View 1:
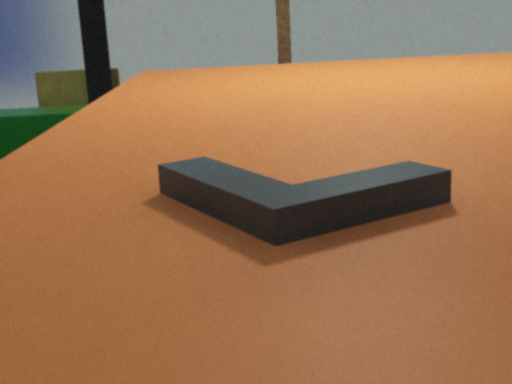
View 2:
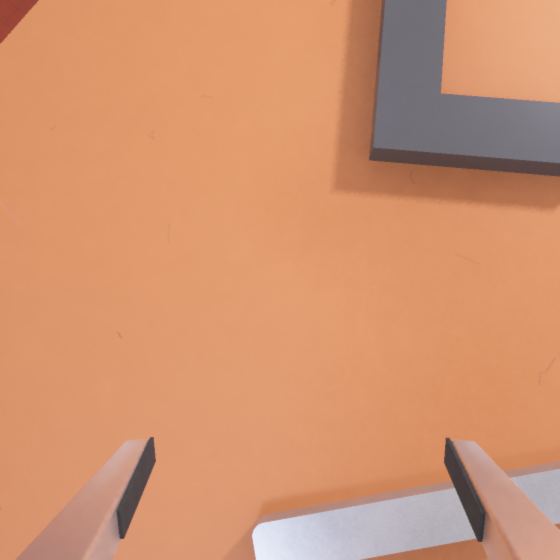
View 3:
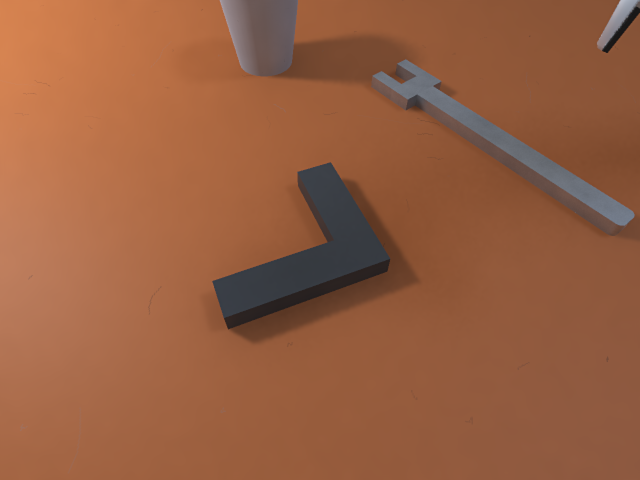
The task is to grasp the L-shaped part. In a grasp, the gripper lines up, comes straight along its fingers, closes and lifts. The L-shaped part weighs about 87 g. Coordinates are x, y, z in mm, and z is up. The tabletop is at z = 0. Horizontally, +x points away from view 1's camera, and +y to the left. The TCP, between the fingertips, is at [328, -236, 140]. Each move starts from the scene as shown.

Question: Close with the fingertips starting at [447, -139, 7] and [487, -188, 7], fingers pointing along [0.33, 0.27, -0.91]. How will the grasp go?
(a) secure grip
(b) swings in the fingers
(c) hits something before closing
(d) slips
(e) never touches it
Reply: c

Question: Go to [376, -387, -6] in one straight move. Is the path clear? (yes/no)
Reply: no

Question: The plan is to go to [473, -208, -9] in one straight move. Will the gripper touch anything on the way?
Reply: Yes.

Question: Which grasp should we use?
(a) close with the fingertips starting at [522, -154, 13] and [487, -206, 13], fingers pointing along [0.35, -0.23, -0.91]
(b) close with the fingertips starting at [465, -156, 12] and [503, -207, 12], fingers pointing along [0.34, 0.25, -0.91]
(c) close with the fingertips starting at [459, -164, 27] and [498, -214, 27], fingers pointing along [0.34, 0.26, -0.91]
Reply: (b)

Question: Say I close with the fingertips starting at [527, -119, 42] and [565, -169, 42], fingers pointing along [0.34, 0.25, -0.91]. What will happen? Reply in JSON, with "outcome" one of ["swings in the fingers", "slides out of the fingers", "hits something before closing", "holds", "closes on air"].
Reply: {"outcome": "closes on air"}

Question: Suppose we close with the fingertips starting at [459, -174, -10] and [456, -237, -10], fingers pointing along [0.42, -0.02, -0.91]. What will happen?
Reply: A finger hits the table on the way in.
